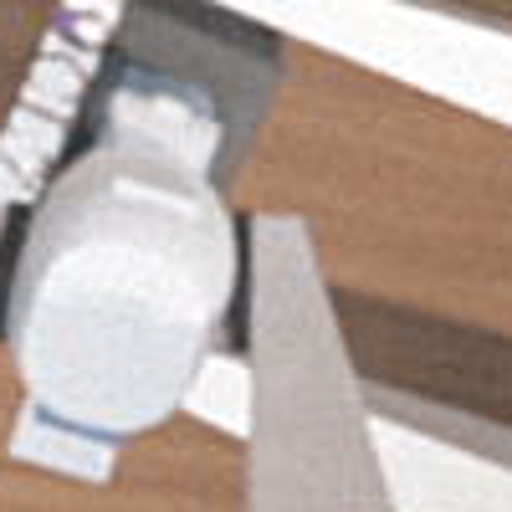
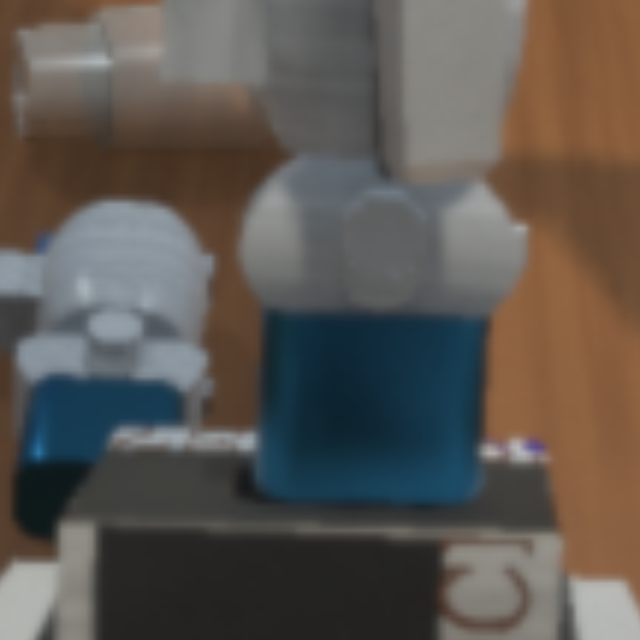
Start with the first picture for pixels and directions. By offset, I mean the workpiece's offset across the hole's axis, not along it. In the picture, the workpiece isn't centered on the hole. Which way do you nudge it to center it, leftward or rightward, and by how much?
Leftward, 1.7 mm
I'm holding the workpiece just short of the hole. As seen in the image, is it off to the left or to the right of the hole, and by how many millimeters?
To the right, 1.7 mm
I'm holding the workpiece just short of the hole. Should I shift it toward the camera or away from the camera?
I should shift it away from the camera.
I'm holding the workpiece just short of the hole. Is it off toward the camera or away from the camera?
It's off toward the camera.
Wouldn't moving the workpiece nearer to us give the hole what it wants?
No
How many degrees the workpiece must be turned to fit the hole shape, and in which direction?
5° clockwise
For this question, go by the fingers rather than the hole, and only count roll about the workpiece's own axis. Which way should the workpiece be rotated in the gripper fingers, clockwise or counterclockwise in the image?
Counterclockwise
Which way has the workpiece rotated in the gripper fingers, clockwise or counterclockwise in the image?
Clockwise
